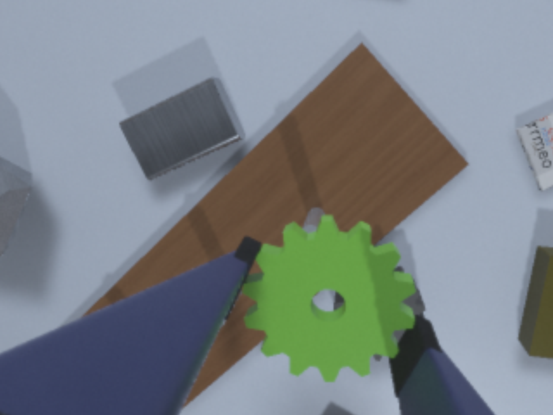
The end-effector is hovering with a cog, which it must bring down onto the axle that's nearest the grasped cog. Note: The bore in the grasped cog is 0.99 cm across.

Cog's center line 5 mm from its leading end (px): (328, 302)
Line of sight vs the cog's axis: 23.5°
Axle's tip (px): (310, 234)
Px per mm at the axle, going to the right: 2.3
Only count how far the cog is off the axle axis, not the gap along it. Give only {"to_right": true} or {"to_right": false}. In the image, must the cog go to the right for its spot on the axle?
{"to_right": false}
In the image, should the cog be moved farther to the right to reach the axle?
No
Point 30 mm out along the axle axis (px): (304, 254)
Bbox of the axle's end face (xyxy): [300, 224, 320, 244]
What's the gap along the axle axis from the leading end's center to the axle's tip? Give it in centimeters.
Unclear at this size: roughly 7.20 to 9.60 cm. A closer look would settle it.
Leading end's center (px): (328, 295)
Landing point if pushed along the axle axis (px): (336, 231)
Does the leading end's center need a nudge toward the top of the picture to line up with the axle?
No
